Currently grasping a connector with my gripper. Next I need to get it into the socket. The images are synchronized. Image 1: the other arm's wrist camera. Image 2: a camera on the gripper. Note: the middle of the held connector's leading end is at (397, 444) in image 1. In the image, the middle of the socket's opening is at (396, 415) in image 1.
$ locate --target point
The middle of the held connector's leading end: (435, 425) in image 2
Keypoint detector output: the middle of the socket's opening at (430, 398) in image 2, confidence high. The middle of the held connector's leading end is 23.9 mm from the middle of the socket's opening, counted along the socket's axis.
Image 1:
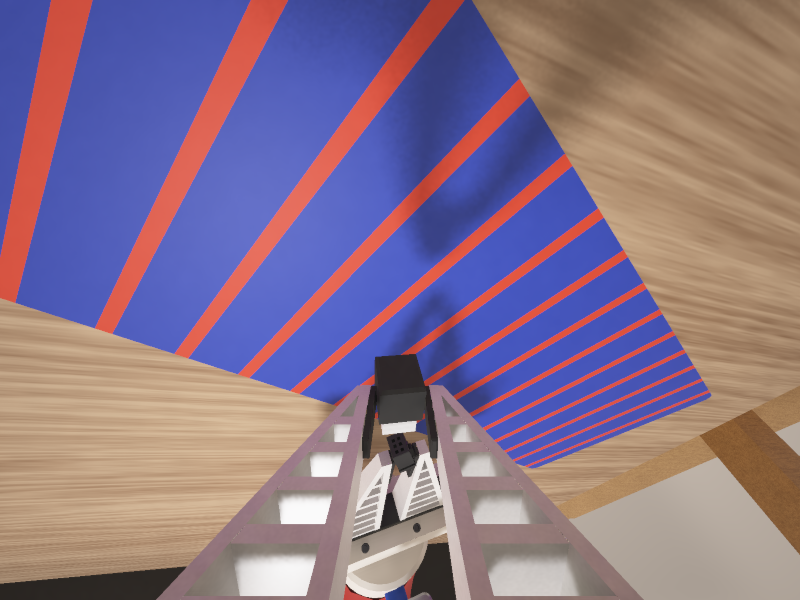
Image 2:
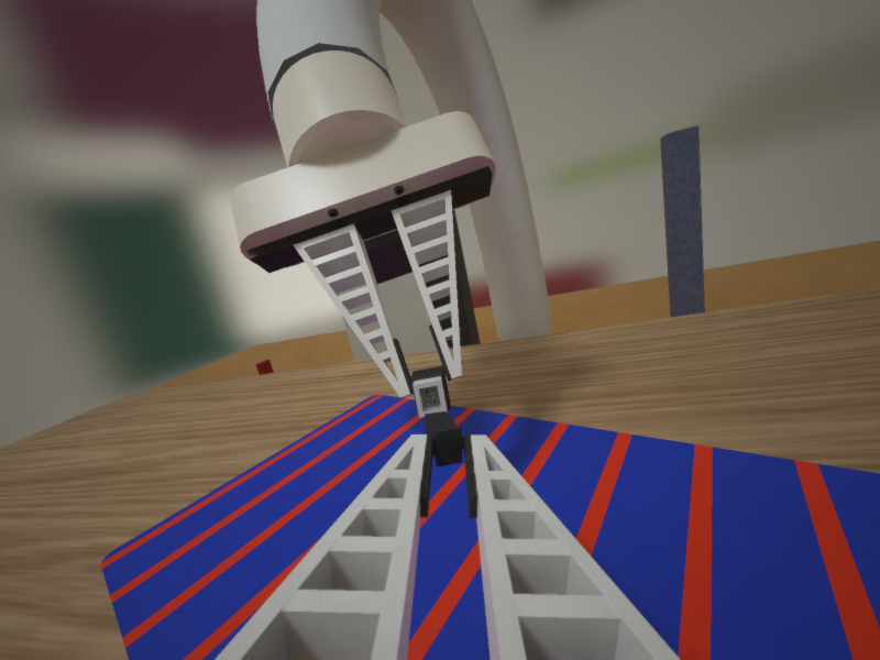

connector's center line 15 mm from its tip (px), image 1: (403, 456)
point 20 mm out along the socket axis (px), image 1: (393, 446)
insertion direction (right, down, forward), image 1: [0.05, -0.83, -0.55]
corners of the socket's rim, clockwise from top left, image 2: (418, 388), (437, 385), (441, 408), (423, 412)
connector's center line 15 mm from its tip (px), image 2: (448, 446)
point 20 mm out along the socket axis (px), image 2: (428, 414)
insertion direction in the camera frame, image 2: [0.01, -0.08, 1.00]
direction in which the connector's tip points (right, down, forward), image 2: [-0.29, -0.15, 0.95]
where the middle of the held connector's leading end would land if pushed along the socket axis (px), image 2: (436, 404)
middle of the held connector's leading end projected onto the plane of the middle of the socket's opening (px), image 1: (400, 408)
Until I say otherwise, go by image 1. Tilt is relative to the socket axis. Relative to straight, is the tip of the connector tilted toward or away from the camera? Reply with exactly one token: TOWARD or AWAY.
TOWARD
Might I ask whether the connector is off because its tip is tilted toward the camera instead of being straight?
Yes
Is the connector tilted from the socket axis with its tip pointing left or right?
left
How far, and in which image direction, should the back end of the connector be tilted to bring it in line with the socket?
14° to the left
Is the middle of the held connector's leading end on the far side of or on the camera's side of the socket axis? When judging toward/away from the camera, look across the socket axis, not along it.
far side
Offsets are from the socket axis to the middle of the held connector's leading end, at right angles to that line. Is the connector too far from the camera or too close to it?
Too far from the camera, by 3 mm.
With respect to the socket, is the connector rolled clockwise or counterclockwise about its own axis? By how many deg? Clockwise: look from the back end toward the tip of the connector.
clockwise, 9°
